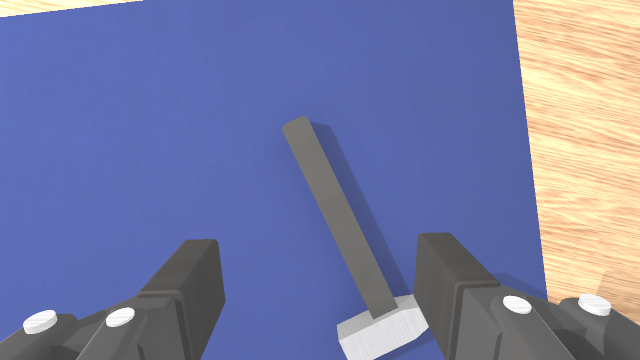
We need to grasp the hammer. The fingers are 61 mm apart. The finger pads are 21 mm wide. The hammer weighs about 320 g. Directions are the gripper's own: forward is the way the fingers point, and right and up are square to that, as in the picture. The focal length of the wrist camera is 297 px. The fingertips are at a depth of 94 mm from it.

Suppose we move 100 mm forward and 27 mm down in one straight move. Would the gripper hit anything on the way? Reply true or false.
false

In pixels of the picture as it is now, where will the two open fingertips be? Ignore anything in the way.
(271, 222) and (363, 219)

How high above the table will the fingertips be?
38 mm
